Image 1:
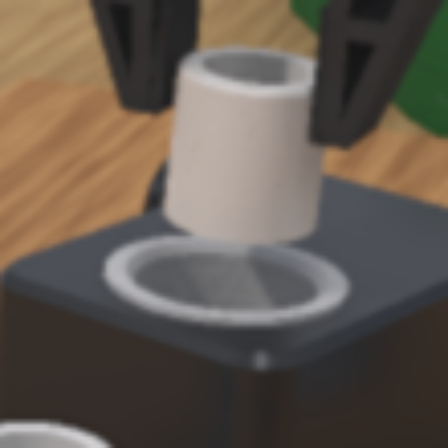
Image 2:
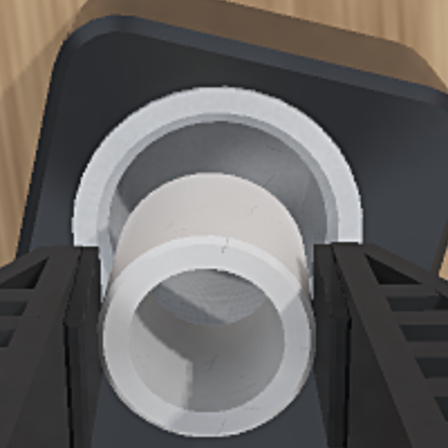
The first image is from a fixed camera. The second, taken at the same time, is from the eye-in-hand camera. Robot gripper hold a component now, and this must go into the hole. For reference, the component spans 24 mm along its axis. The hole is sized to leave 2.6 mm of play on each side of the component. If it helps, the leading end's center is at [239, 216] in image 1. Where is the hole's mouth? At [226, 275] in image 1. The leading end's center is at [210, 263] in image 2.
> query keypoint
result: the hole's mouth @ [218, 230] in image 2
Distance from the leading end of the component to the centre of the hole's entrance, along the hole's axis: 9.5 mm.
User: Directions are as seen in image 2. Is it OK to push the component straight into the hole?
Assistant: Yes. It's lined up and straight, so slide it straight in.

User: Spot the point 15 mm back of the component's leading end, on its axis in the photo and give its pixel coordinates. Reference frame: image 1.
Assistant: [250, 123]

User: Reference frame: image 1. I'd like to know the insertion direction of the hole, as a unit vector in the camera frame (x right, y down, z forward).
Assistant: [-0.04, 0.92, 0.38]

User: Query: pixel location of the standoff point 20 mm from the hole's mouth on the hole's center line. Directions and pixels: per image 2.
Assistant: [220, 289]

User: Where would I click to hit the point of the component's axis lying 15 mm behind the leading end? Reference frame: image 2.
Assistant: [208, 310]

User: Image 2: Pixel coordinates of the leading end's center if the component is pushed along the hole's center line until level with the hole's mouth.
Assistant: [210, 237]

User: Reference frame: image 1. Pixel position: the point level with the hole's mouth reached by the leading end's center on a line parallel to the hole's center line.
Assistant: [234, 274]
